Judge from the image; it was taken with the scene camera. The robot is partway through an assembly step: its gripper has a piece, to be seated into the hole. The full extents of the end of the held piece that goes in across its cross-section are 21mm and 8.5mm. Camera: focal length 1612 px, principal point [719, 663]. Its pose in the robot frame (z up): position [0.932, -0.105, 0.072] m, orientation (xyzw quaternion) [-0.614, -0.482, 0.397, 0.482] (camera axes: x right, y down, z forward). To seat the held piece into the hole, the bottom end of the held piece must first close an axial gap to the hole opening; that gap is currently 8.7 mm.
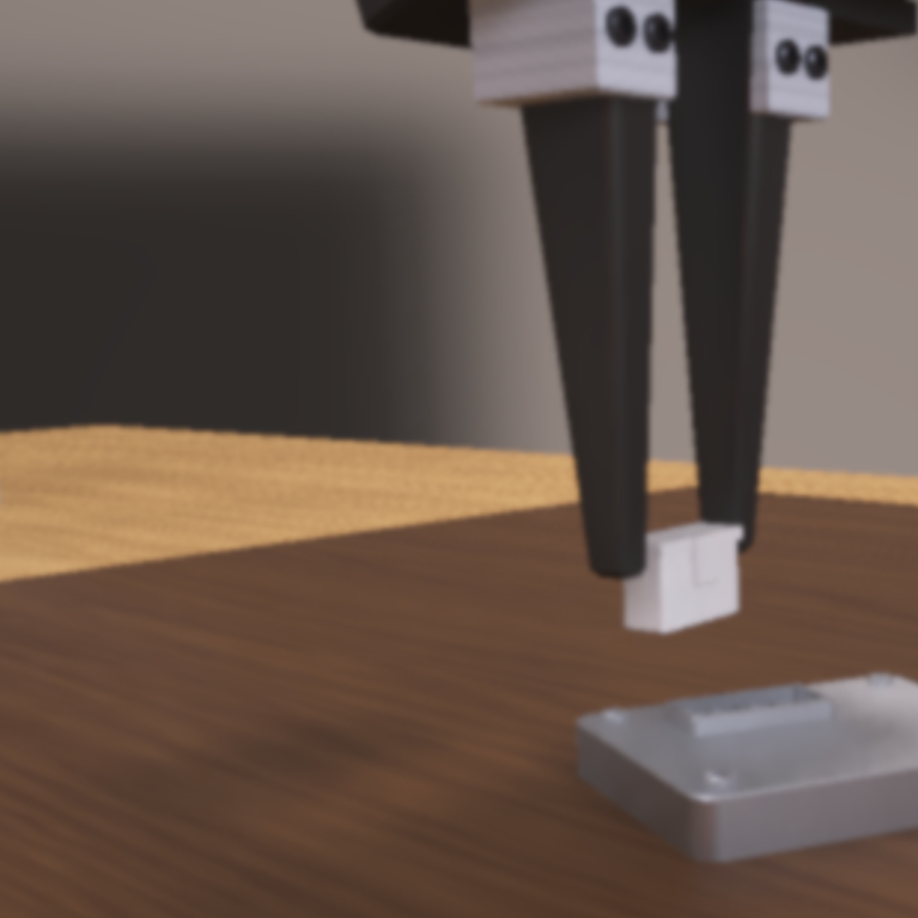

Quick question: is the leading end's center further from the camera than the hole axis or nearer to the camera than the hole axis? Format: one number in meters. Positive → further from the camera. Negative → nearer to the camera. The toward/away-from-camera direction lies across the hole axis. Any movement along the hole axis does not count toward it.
0.021
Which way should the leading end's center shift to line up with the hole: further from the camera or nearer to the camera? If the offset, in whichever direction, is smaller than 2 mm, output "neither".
Nearer
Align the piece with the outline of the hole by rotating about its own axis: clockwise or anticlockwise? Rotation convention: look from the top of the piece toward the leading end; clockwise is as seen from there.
Clockwise
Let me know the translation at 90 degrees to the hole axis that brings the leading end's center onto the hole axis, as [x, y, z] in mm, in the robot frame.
[22.3, 5.6, 0.0]
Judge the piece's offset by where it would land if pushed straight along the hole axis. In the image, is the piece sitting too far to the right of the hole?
No
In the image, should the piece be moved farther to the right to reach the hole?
Yes
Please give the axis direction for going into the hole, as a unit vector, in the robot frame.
[0.00, 0.00, -1.00]
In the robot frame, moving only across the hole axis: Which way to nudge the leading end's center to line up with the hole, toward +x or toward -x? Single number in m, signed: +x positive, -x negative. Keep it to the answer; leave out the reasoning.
0.022
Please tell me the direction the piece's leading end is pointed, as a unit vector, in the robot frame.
[0.00, 0.00, -1.00]
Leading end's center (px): [682, 620]
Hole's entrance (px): [748, 699]
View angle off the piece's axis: 78.9°
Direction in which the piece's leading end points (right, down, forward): [0.02, 0.98, 0.22]
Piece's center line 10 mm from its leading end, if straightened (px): [681, 560]
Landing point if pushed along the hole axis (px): [684, 671]
